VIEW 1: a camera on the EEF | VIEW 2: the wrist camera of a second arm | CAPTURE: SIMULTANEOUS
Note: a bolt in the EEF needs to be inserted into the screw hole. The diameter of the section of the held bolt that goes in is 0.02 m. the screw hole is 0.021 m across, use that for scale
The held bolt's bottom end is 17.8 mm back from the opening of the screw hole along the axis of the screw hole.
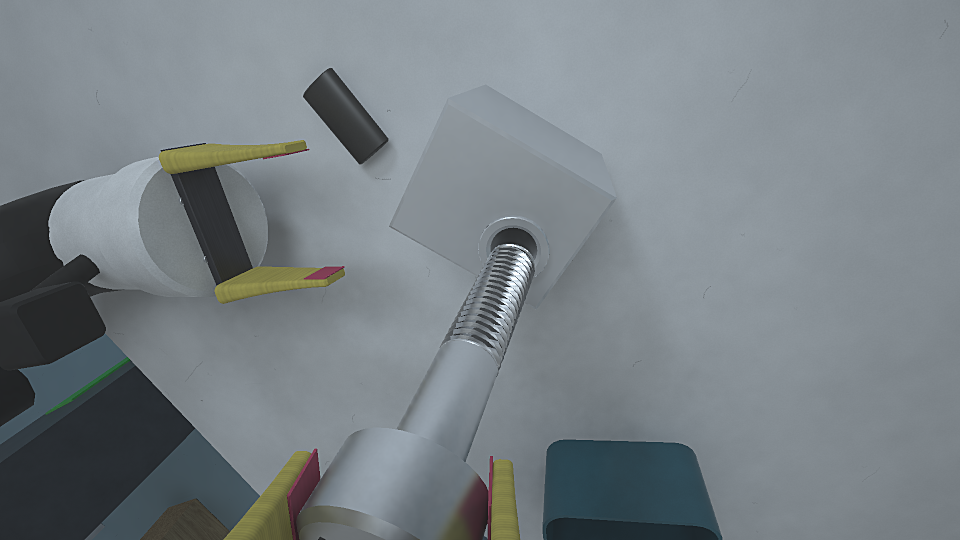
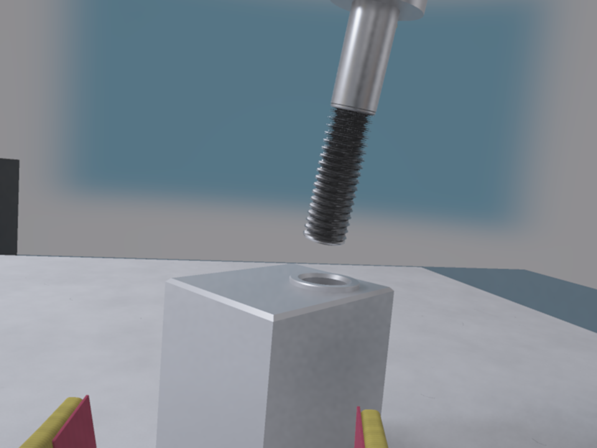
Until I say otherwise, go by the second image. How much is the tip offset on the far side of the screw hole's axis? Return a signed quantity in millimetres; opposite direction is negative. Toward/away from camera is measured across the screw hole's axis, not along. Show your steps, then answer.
The second image: tip at (323, 238), screw hole at (324, 278)
The first image: tip at (512, 263), screw hole at (513, 251)
Let g be the gap along the axis, d the offset away from the second image's camera, and s the offset to the right in the second image
s ≈ -2.0 mm
In the second image it looks 17.8 mm out along the axis: 0.98 g + 0.21 d = 17.8
In the first image it looks 0.9 mm across the axis (right is positive): 0.93 d + 0.37 s = 0.9
Solving: g = 17.8 mm, d = 1.8 mm
Answer: 1.8

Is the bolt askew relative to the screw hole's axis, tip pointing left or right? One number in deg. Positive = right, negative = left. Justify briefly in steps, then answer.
Tip at (323, 238)
50 mm back along its center line: (348, 127)
If it were straight, that would be at (333, 126)
The difference has a component of 14.8 px right
At about 2.32 px/mm, that's 14.8 / 2.32 = 6.4 mm
Its tail end leans asin(6.4 / 50) = 7° that way, so its tip points left
Answer: -7

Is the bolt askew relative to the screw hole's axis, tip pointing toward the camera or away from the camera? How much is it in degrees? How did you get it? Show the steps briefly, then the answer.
If it were straight, the bolt would be seen about 83° from end-on
It's seen about 75° from end-on
Its tail end leans 83 - 75 = 8° toward the camera, so its tip points away from the camera
Answer: 8 degrees away
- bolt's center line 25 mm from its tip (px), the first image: (495, 299)
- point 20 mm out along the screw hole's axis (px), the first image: (508, 270)
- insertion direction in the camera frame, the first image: [0.17, -0.43, 0.89]
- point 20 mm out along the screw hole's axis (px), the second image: (328, 234)
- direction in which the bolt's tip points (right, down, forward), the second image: [-0.20, 0.95, 0.25]
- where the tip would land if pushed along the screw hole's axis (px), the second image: (320, 277)
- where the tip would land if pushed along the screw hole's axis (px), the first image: (516, 246)
